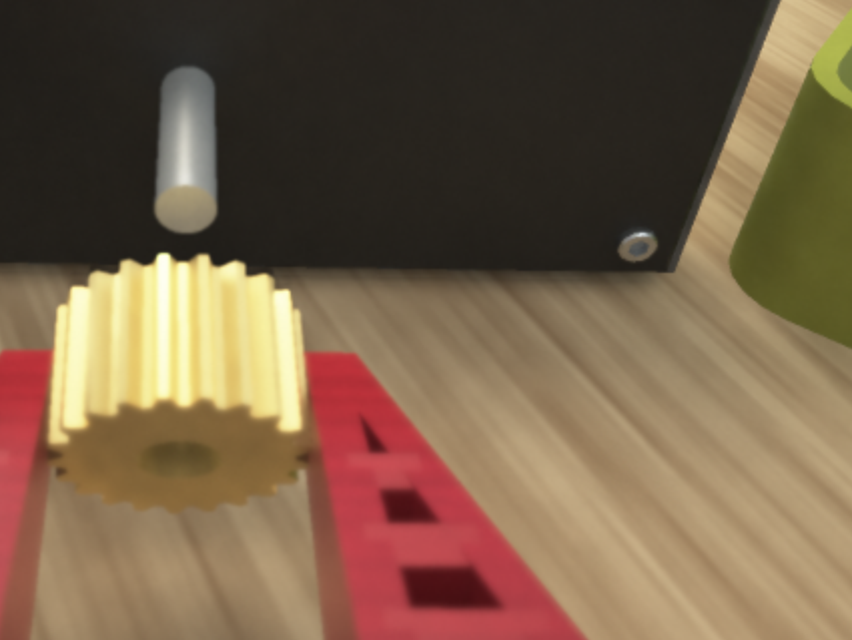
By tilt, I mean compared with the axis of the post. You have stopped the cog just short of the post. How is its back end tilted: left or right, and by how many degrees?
Right, 2°

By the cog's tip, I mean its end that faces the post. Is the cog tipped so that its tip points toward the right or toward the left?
Its tip points toward the left.

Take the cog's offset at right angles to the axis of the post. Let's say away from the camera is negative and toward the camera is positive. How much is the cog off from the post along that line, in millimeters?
-0.8 mm

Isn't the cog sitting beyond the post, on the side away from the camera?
Yes

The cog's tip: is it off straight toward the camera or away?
Toward, by 13°.

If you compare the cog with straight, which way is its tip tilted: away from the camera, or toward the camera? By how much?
Toward the camera, 13 degrees

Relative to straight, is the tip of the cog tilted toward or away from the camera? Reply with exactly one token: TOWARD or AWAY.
TOWARD
